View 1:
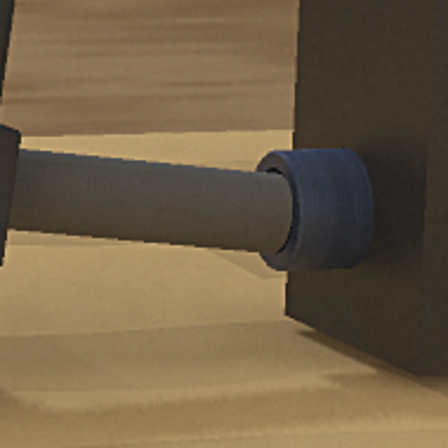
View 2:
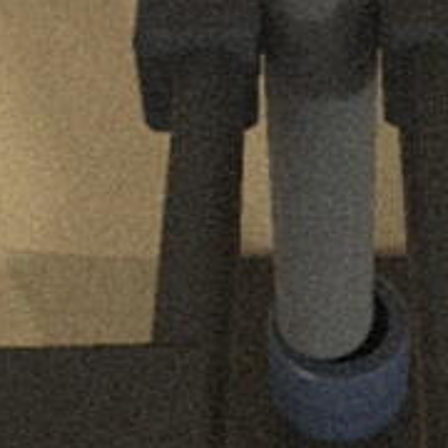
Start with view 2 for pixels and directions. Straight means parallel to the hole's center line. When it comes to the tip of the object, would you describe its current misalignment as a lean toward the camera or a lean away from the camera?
Away

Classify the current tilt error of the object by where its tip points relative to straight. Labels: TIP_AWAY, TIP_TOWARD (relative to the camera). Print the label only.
TIP_AWAY

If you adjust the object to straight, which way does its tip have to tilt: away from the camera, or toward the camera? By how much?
Toward the camera, 6.9 degrees

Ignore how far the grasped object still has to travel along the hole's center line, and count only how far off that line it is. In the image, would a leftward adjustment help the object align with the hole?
No

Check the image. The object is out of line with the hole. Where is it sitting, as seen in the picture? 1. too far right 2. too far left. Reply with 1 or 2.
2
